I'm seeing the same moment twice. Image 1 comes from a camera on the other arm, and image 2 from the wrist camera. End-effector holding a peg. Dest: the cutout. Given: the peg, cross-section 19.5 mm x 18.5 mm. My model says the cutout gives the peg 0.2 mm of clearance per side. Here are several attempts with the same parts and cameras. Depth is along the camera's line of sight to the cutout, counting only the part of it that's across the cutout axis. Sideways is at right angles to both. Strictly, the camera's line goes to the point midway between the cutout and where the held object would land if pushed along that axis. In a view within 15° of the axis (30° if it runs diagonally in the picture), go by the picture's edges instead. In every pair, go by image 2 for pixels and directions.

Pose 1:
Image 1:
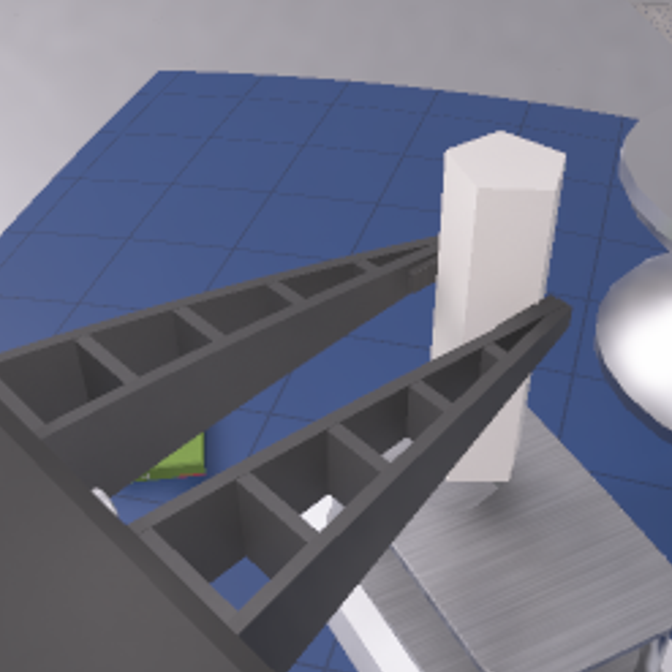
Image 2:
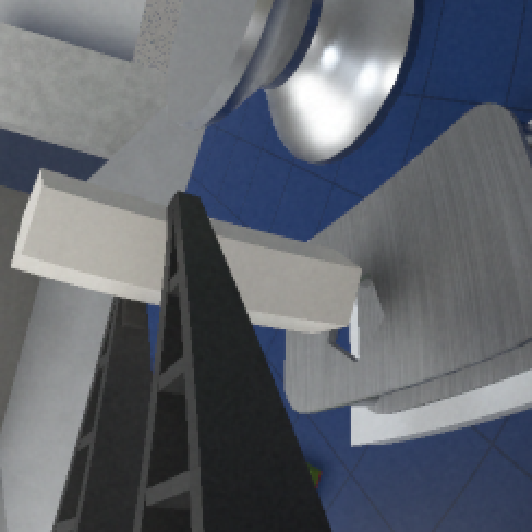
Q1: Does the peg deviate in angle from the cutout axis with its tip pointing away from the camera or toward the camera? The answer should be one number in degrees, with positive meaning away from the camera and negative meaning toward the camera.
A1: 3
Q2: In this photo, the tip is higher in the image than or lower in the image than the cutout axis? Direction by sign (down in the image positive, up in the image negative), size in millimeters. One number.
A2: -5
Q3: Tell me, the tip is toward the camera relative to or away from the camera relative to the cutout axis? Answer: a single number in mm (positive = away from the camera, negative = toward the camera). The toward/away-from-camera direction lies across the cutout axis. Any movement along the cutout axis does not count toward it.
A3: 1
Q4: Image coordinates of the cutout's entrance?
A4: (354,316)
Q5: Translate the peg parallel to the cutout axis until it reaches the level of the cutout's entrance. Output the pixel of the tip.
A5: (354,296)

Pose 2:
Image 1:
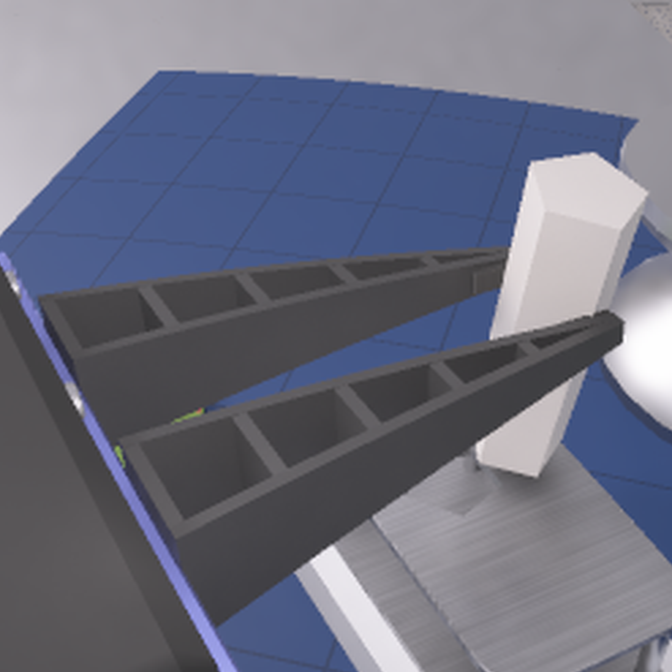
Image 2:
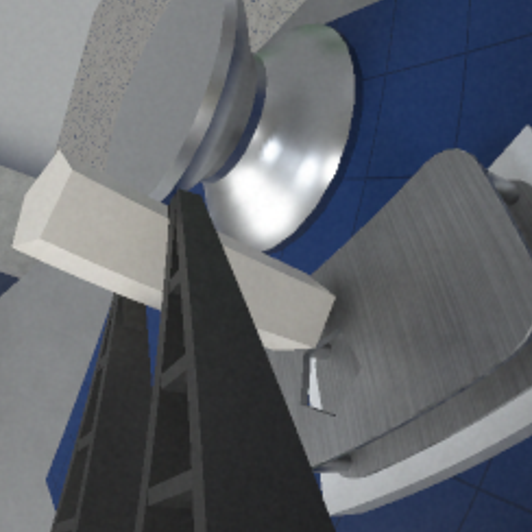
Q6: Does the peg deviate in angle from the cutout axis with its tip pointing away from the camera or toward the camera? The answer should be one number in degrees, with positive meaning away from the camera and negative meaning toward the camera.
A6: 10
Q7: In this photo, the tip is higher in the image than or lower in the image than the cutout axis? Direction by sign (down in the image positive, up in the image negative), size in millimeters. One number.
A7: -12
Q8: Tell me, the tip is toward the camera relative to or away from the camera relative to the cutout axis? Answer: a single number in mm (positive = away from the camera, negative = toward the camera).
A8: 9
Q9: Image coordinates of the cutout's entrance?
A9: (327,373)
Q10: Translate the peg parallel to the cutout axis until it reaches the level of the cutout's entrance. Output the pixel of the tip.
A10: (315,317)

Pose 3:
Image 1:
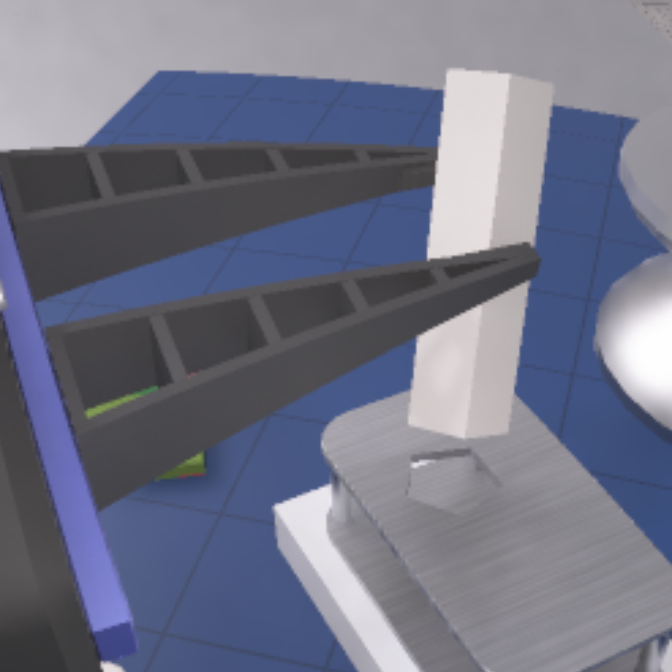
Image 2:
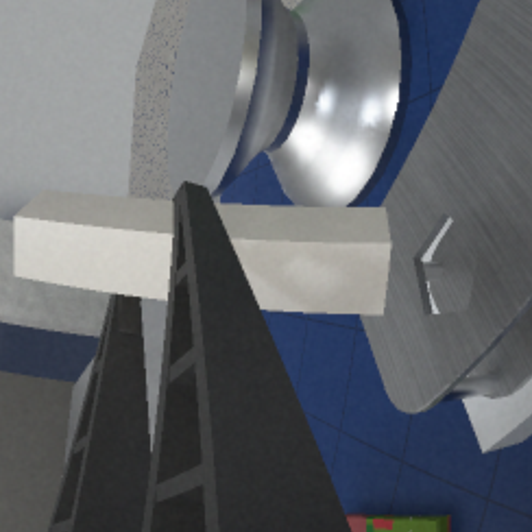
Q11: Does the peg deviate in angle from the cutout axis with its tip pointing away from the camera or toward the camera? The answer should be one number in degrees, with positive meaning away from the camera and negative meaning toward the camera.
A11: -28
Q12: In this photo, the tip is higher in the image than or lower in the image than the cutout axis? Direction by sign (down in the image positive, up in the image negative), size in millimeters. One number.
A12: 0
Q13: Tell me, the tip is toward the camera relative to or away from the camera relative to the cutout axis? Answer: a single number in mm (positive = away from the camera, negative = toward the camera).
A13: 0
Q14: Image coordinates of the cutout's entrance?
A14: (445,267)
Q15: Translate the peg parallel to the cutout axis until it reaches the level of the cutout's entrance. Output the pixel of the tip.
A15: (445,266)

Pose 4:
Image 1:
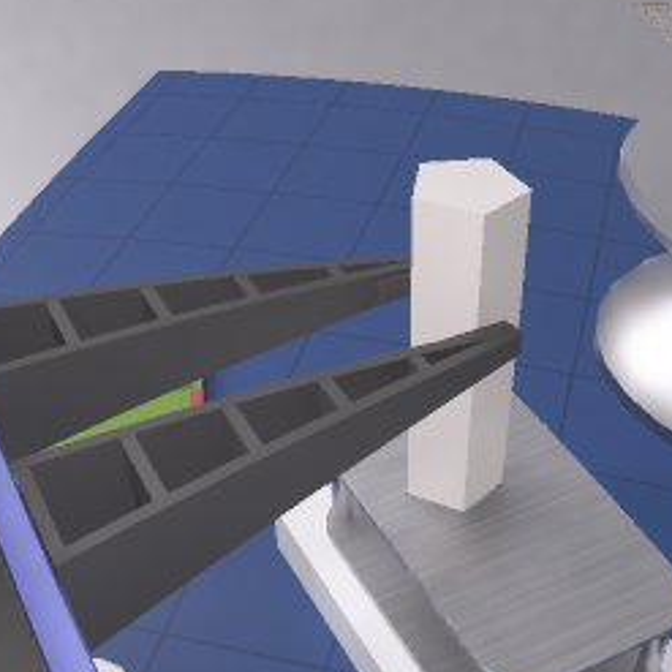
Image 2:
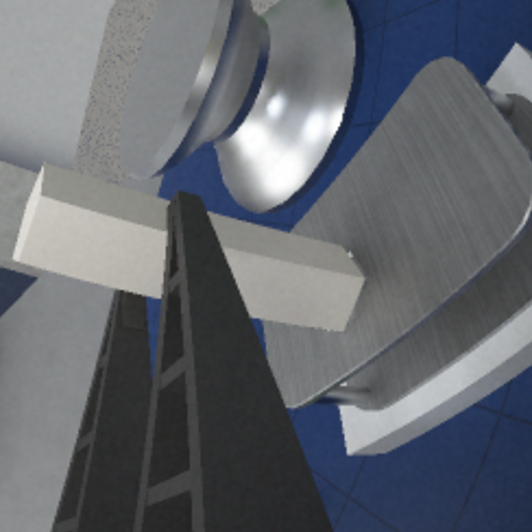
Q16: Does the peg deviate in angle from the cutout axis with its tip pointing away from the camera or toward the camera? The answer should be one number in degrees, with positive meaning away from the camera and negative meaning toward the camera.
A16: 0
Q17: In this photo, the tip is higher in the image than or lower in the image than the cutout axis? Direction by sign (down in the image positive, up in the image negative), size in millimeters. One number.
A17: 0
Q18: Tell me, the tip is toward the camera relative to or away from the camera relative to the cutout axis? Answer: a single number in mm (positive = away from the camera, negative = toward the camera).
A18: 0
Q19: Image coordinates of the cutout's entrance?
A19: (337,292)
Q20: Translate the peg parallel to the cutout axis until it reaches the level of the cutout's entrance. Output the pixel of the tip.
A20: (337,292)

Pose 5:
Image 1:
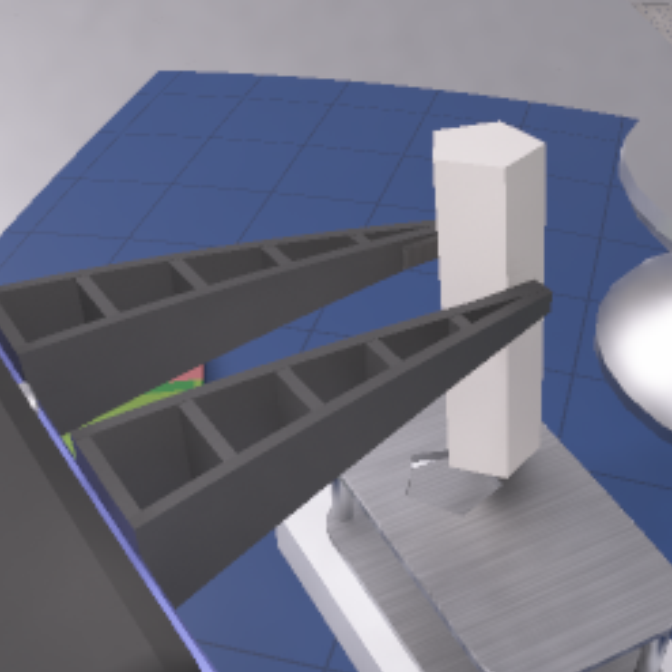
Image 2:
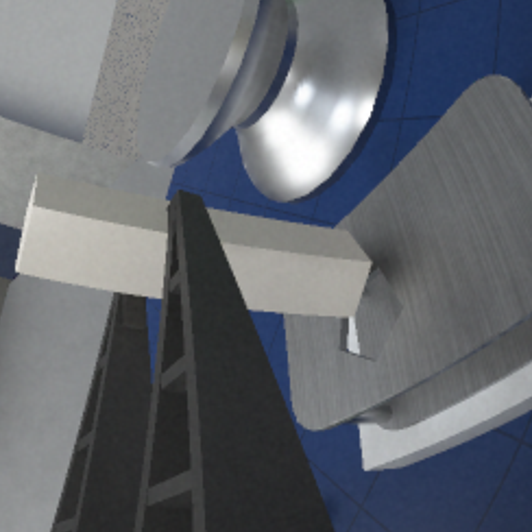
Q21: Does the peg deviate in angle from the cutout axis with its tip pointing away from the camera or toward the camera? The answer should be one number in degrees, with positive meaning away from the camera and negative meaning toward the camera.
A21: -3
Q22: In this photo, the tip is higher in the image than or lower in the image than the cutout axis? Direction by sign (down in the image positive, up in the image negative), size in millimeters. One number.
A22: -7
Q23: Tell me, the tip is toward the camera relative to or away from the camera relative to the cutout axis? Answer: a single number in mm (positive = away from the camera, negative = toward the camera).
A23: 6
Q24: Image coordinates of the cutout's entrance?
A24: (367,316)
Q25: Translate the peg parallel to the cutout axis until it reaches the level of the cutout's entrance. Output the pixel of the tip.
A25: (356,280)
